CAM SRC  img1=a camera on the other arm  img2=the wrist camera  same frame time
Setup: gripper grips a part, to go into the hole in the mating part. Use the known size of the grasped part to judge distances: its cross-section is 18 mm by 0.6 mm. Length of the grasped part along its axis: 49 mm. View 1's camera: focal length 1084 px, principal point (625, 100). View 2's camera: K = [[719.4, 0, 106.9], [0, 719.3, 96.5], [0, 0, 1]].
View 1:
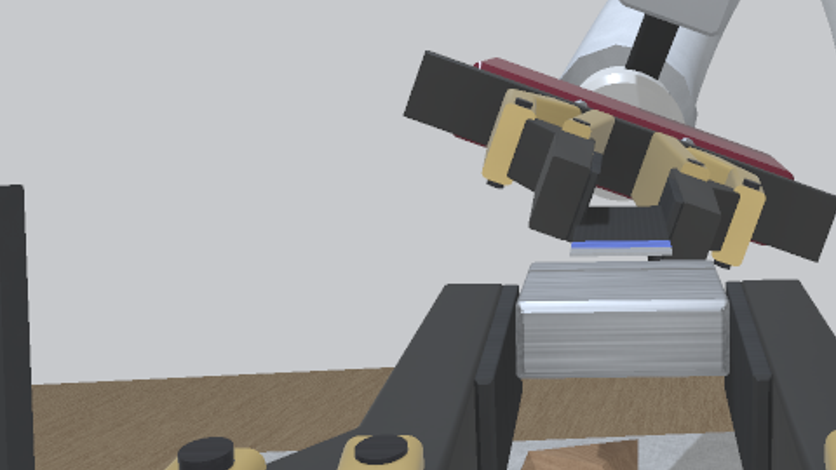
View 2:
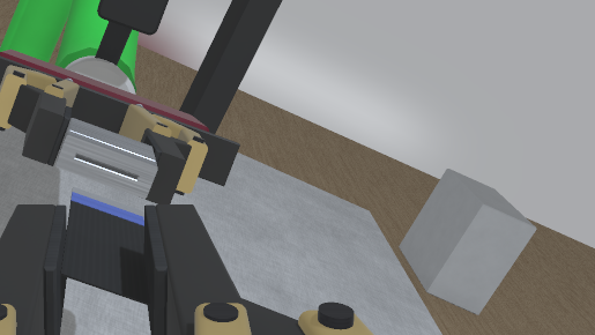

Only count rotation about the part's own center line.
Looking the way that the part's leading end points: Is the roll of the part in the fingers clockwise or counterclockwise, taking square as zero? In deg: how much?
Clockwise, 20.4°

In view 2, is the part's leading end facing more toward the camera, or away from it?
Away

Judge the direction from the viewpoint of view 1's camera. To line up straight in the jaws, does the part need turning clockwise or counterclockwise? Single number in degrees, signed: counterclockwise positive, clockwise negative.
-20.4

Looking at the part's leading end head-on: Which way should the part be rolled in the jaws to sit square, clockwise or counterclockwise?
Clockwise
